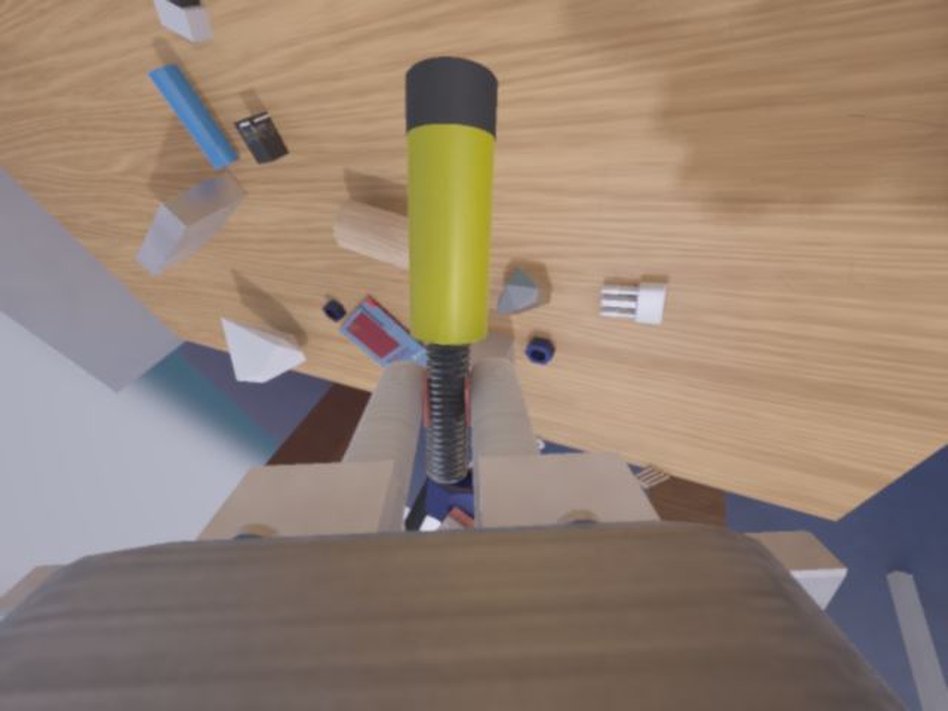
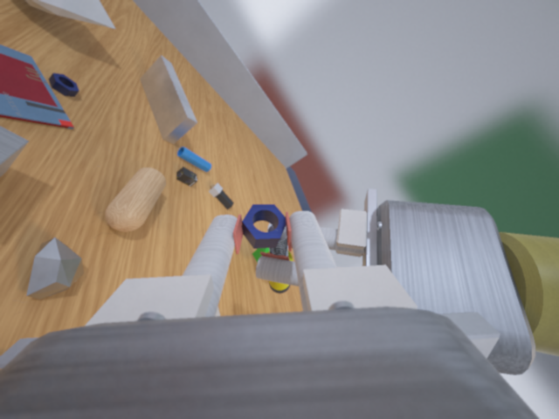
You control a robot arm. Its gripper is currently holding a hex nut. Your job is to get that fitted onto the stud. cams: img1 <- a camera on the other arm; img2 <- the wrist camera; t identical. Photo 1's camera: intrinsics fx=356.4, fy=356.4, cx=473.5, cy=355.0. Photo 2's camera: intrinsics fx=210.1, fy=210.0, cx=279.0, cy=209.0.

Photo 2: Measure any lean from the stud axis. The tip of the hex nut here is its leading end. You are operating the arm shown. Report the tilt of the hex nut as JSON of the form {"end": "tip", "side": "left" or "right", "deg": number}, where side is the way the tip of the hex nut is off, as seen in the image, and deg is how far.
{"end": "tip", "side": "left", "deg": 12}
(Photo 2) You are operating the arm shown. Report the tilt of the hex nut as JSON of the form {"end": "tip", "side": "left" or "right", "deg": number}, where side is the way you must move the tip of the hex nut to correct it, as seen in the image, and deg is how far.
{"end": "tip", "side": "right", "deg": 12}
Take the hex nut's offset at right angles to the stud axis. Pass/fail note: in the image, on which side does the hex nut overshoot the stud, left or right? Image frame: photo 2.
Left
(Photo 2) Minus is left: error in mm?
-8 mm
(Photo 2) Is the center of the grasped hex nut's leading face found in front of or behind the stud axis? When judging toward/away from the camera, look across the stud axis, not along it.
In front
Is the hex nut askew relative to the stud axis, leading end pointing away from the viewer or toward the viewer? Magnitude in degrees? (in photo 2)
0°
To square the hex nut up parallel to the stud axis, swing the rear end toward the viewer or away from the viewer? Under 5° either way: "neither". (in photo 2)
neither
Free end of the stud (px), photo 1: (446, 471)
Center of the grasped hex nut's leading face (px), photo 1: (463, 478)
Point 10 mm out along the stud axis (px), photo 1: (446, 501)
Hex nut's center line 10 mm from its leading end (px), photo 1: (460, 509)
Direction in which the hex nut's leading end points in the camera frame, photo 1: [0.10, -0.99, -0.07]
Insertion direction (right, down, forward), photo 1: [0.03, -0.96, -0.27]
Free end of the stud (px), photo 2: (277, 231)
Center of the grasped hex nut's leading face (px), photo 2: (262, 231)
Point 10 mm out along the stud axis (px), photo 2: (277, 222)
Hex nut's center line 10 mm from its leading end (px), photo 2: (265, 220)
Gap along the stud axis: 7 mm
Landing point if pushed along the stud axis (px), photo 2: (263, 237)
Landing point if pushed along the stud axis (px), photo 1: (464, 459)
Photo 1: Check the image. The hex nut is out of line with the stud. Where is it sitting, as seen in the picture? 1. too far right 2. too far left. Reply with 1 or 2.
1
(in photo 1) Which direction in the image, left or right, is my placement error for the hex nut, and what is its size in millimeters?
Right, 5 mm
